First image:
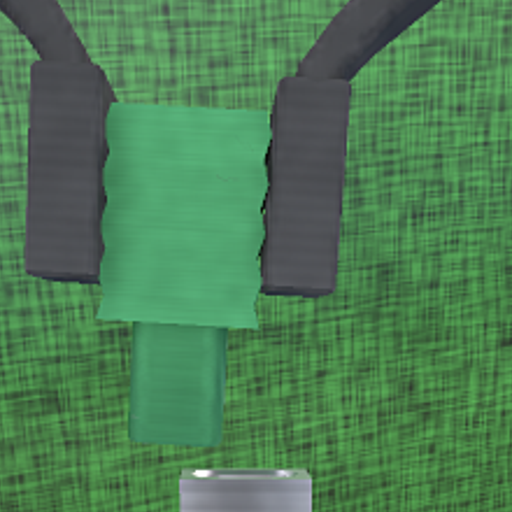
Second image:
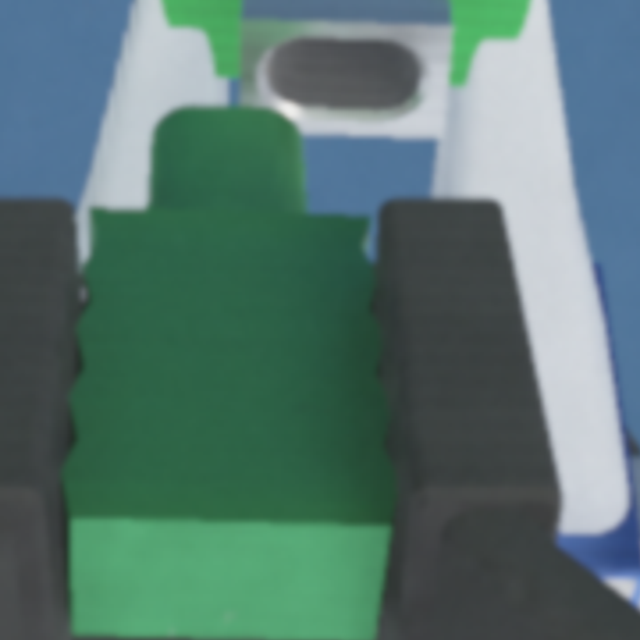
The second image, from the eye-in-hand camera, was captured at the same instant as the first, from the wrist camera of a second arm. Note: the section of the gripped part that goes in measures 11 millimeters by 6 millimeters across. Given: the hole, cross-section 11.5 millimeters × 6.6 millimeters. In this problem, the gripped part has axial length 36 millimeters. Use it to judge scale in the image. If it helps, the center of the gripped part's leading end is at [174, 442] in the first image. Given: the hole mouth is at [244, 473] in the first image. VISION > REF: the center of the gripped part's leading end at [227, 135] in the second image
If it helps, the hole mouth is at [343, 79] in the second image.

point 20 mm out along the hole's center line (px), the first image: [245, 303]
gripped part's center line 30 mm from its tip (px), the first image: [188, 175]
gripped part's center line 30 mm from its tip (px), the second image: [227, 482]
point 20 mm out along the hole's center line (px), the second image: [343, 274]
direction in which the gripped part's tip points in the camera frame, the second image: [0.00, -0.54, 0.84]
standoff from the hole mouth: 4.0 mm
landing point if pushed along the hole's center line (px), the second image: [230, 101]
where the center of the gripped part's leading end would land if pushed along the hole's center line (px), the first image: [174, 476]
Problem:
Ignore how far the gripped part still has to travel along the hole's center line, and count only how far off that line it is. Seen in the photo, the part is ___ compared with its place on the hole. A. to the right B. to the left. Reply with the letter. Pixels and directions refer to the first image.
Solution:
B
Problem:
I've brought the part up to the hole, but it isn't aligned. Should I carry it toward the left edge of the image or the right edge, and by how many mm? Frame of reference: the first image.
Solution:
The right edge, 8.3 mm
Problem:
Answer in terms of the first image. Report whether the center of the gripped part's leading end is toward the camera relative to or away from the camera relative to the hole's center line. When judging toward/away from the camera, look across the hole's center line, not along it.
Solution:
toward
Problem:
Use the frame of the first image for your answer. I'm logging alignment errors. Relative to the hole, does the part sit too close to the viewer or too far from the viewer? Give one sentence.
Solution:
It sits too close to the viewer.
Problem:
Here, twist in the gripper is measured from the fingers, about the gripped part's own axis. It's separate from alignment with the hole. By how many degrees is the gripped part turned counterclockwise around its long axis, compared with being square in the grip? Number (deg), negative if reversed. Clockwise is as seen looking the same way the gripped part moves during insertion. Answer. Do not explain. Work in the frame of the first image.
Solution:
-2.3
